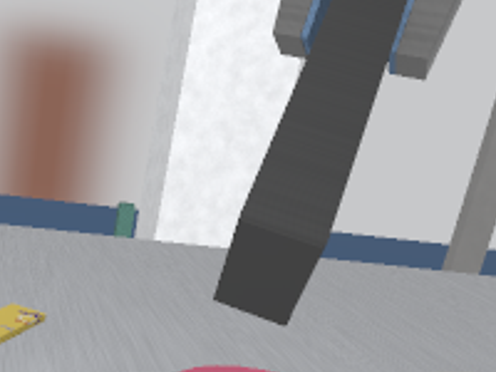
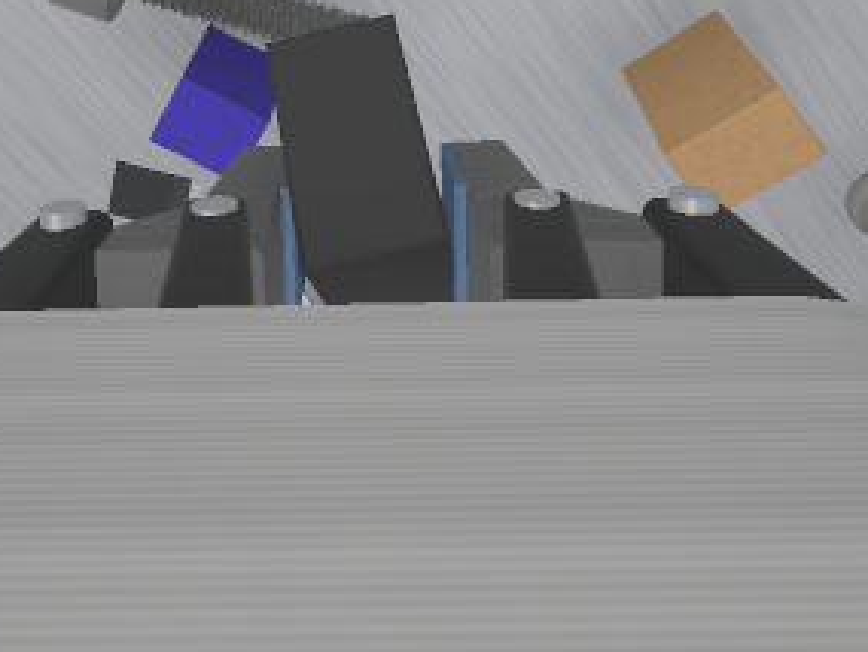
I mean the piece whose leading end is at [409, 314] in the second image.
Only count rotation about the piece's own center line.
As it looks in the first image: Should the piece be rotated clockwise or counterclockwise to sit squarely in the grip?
Counterclockwise

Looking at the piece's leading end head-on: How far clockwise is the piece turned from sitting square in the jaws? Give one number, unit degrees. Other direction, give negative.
10

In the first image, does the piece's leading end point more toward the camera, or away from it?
Toward

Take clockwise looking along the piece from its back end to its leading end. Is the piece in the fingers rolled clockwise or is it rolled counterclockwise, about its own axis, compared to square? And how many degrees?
10° counterclockwise
